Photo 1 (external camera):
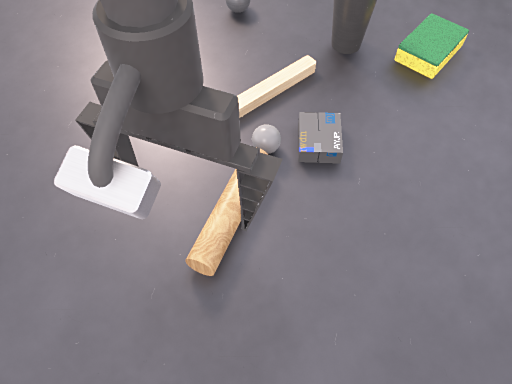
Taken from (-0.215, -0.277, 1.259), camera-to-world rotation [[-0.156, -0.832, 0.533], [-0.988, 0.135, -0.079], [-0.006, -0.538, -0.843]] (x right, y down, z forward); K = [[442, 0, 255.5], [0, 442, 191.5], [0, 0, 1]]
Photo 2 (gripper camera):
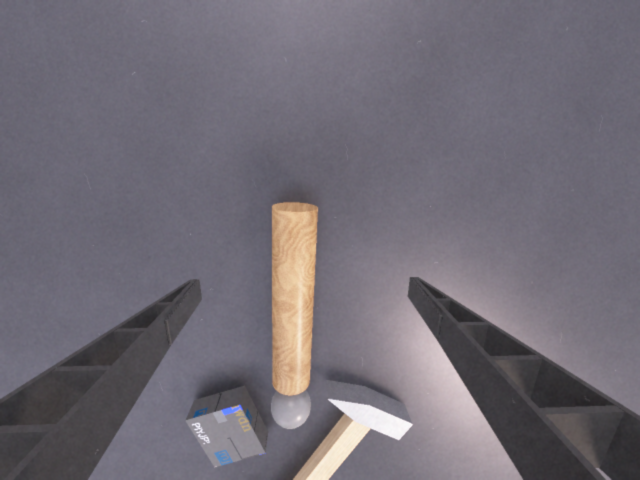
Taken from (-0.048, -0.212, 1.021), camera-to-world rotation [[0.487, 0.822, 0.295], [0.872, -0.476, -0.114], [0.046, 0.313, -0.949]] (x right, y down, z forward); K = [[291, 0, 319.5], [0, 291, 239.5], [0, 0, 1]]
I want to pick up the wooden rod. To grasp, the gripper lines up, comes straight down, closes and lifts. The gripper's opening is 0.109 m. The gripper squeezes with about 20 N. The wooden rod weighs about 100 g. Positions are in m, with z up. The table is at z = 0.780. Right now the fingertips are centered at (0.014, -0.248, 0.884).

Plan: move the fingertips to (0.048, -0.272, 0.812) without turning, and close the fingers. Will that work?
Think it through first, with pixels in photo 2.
Open fingertips: (232, 293) and (368, 291)
Their height above the table: 0.032 m
Way in: clear.
The fingers overlap it by 0.003 m from their tips.
They meet a corner or a slope.
That's too steep for friction to hold.
Answer: No
